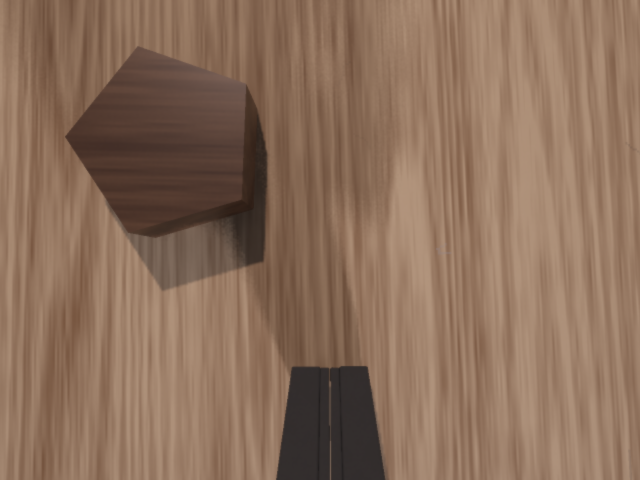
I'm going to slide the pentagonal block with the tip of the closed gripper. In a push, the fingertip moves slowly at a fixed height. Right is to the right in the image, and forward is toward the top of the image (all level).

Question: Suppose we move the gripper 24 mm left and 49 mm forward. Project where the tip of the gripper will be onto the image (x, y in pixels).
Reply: (232, 180)

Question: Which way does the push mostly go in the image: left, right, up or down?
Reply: up

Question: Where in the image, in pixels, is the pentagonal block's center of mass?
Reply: (175, 148)

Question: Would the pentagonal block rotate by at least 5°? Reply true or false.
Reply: true
